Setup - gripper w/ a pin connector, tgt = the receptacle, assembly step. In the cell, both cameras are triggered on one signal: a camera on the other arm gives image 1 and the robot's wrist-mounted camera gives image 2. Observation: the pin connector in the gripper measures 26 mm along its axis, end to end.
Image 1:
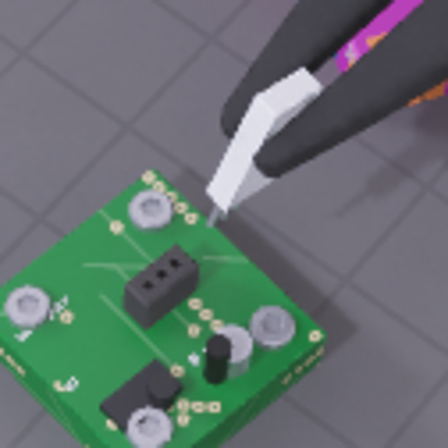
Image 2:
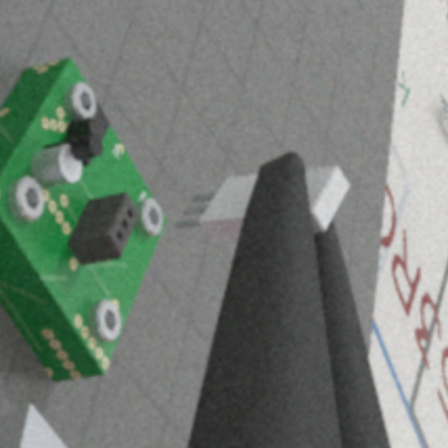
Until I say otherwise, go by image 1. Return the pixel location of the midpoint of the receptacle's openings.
[162, 273]

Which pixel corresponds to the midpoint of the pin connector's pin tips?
[222, 216]

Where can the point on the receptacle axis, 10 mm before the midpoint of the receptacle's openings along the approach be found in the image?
[164, 237]

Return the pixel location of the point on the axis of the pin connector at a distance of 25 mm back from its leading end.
[286, 96]

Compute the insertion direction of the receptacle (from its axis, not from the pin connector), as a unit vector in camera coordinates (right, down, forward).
[-0.03, 0.37, 0.93]

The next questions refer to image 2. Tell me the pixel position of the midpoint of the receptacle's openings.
[125, 224]

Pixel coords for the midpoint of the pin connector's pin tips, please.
[184, 211]

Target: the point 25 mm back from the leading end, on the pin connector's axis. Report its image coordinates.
[325, 199]

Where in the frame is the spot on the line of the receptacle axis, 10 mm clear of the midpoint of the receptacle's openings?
[182, 213]

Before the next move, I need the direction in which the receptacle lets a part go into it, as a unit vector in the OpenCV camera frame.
[-0.89, 0.24, 0.39]

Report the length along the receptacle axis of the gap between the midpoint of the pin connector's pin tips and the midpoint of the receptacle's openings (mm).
14 mm

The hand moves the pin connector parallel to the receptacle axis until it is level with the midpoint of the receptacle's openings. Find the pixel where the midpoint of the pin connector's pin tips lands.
[99, 228]

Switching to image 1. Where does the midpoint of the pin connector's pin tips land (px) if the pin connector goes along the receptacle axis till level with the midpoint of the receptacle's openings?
[216, 270]

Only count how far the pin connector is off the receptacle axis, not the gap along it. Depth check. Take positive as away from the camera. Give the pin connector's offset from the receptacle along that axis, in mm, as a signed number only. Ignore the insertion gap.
+1

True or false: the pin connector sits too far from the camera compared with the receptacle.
True

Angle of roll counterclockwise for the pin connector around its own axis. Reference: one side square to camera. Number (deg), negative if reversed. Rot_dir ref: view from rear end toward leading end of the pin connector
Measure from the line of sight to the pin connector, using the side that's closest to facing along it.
-23

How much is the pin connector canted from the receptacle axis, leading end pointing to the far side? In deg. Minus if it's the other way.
-7

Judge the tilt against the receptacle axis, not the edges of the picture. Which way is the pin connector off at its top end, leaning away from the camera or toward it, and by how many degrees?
Away from the camera, 7°

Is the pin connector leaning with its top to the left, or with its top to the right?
Top to the right

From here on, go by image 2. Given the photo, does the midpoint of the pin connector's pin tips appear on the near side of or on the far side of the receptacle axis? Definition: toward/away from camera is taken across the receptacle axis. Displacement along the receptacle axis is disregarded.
near side

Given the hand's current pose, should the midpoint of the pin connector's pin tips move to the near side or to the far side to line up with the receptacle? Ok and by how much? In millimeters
far side, 7 mm

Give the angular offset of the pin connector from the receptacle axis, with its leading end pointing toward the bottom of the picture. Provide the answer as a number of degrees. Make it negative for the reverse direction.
-4
